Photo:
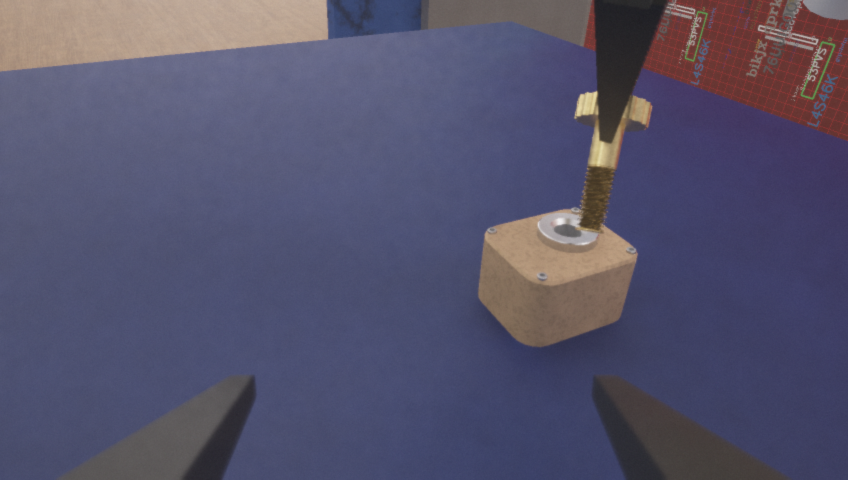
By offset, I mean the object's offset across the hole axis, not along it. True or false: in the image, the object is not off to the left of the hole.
True
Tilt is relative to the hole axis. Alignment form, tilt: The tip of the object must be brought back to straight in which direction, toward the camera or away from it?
The tip must be brought back 32° away from the camera.
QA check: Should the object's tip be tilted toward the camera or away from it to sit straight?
The tip should be tilted 32° away from the camera.
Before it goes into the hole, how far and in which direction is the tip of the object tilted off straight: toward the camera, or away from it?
32° toward the camera
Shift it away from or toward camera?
Away
